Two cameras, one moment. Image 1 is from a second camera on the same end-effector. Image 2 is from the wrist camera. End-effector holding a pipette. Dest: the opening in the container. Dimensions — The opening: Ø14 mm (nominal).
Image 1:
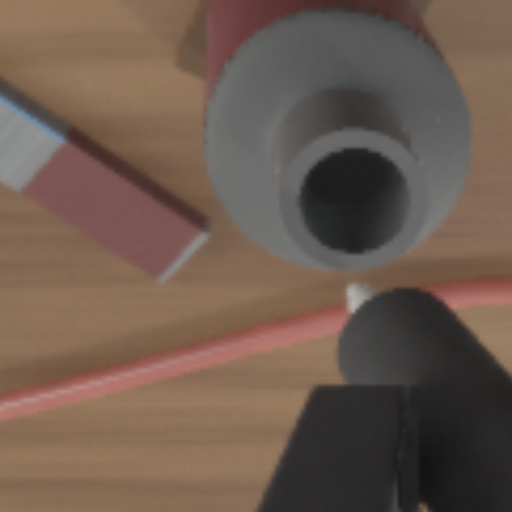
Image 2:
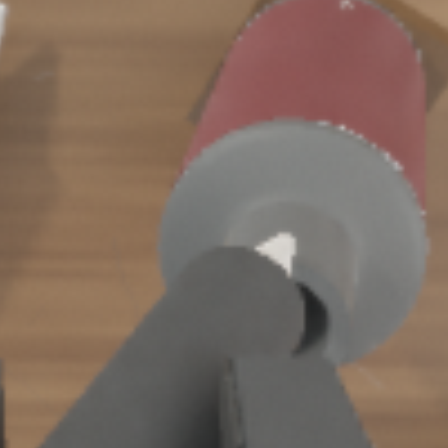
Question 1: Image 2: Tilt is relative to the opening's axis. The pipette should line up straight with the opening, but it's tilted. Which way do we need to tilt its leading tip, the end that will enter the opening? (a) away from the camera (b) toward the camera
a

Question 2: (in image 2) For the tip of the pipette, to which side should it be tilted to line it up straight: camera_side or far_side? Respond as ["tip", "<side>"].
["tip", "far_side"]

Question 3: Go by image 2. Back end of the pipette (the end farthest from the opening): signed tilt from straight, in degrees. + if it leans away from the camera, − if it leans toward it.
2°

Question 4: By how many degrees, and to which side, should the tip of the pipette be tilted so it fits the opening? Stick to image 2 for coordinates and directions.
10° to the left

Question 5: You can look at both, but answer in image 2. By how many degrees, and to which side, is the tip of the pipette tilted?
10° to the right

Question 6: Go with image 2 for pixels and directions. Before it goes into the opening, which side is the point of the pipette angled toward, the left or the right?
It's angled toward the right.

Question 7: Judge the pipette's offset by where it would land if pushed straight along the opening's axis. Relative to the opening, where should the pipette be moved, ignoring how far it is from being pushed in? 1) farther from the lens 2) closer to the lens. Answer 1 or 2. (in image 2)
1
